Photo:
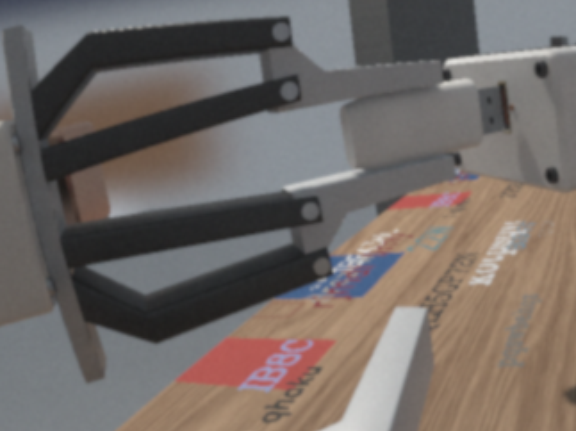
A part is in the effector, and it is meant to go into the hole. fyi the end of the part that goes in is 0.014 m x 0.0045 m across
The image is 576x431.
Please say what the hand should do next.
It's lined up and straight, so guide it straight in.
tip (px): (498, 108)
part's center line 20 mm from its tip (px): (441, 118)
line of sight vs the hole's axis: 58°
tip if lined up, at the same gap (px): (498, 108)
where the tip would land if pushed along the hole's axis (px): (502, 107)
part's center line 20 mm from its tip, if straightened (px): (441, 117)
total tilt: 1°
